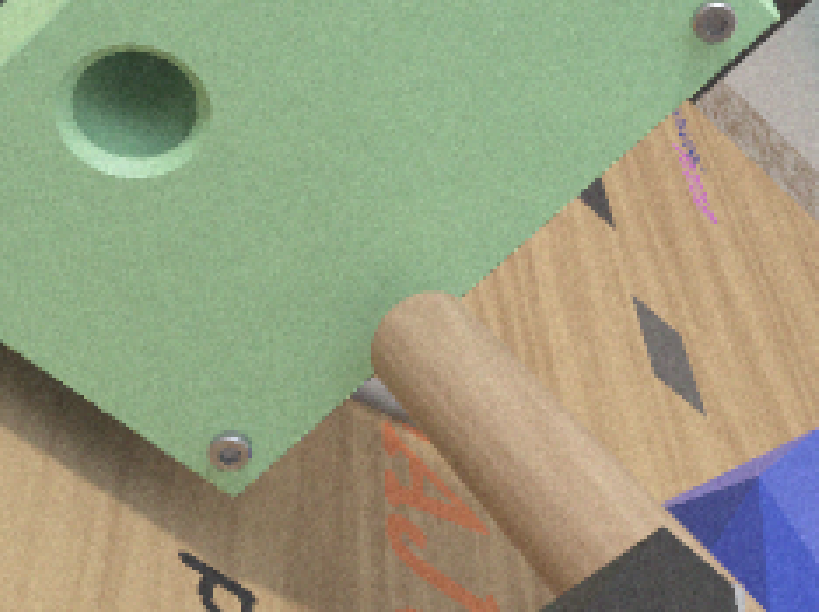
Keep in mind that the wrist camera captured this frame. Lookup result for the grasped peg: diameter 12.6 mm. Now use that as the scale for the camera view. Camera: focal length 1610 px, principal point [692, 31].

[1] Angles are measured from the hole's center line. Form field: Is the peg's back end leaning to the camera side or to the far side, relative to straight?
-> The back end leans 8.6° to the camera side.

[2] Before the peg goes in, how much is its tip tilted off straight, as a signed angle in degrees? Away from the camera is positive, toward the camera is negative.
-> +8.6°

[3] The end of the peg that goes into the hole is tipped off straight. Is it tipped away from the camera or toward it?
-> away

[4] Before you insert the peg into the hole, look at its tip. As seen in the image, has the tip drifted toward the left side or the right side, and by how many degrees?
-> The left side, 20.1 degrees

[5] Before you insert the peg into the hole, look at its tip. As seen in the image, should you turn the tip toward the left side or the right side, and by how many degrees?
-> The right side, 20.1 degrees

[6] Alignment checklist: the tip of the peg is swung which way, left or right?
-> left

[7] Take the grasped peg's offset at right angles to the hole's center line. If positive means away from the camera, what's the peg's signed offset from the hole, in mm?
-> +25.1 mm

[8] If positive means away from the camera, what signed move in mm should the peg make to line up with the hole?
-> -25.1 mm

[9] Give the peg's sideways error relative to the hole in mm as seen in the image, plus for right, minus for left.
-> +32.8 mm

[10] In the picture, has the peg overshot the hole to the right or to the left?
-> It has overshot to the right.

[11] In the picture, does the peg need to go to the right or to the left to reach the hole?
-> It needs to go to the left.
